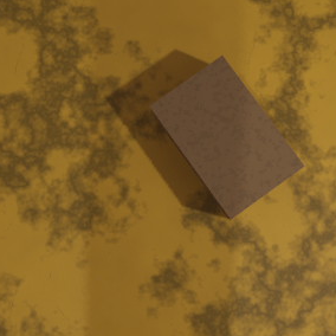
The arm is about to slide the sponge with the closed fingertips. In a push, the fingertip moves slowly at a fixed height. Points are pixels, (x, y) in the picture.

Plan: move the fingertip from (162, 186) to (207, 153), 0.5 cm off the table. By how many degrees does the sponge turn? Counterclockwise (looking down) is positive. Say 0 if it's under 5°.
0
